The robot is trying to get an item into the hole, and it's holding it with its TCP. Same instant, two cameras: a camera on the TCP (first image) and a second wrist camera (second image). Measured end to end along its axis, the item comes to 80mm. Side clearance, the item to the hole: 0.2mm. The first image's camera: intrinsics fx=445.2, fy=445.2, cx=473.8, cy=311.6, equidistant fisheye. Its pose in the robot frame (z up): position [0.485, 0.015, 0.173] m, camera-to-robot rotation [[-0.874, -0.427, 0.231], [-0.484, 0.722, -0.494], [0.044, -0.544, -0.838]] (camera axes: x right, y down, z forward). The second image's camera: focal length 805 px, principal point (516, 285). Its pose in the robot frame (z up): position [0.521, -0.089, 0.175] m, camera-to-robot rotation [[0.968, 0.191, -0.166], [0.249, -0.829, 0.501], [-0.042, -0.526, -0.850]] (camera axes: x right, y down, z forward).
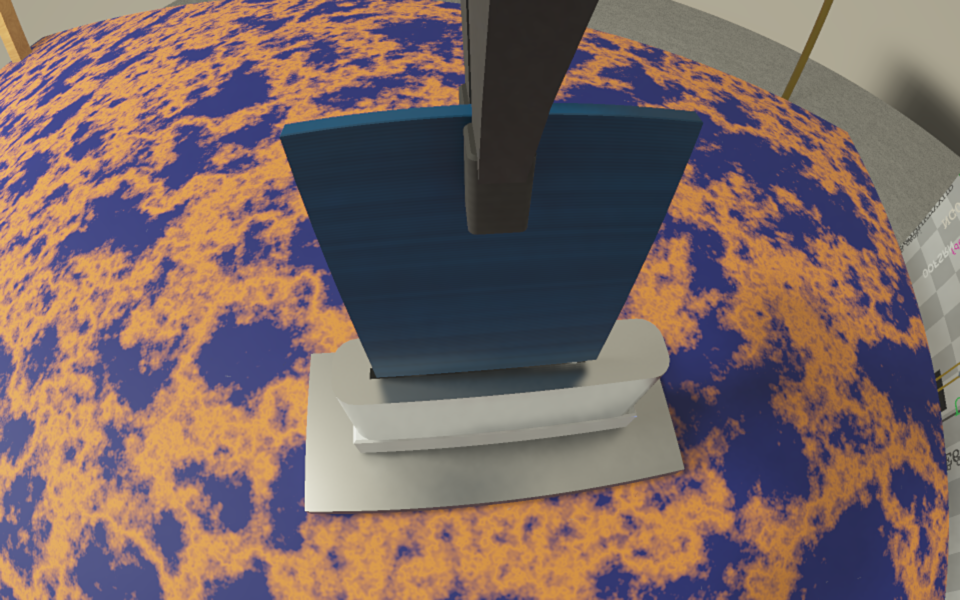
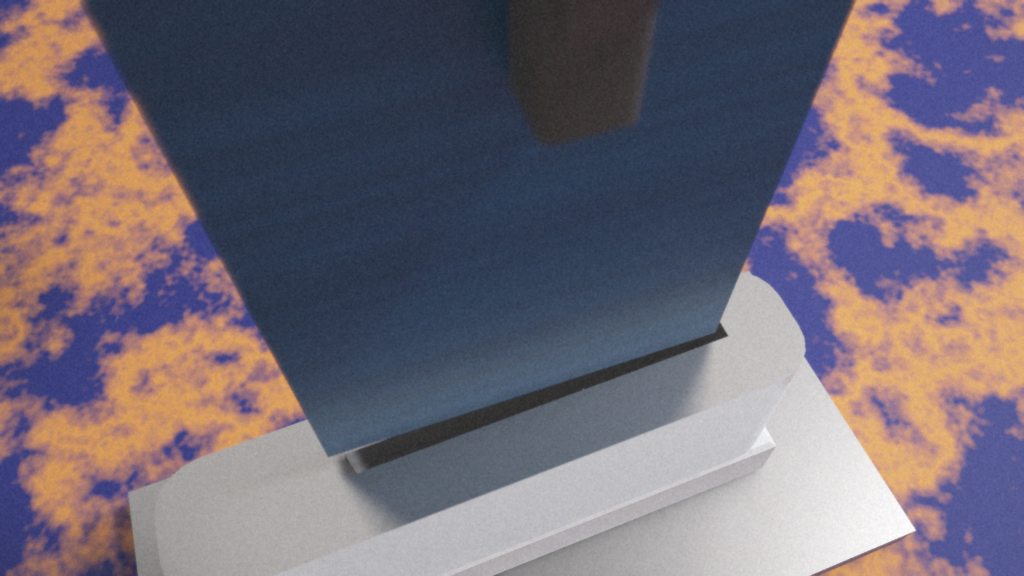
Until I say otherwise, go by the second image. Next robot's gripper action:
Tilt the item's top 2° left, pivoting on its lower end. Shift the item 2 mm right. Then slide it straight in.
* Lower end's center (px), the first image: (487, 364)
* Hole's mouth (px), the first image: (479, 366)
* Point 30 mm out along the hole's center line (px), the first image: (486, 308)
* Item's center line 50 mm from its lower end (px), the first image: (494, 247)
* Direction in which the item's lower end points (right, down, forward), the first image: [0.00, 0.54, 0.84]
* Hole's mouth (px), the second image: (542, 393)
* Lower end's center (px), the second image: (527, 383)
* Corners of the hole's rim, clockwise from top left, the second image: (344, 454), (717, 318), (728, 336), (350, 475)
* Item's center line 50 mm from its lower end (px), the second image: (532, 171)
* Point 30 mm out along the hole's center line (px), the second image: (539, 295)
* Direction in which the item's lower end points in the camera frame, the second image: [0.00, 0.54, 0.84]
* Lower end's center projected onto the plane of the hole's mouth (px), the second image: (527, 391)
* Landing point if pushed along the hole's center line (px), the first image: (487, 369)
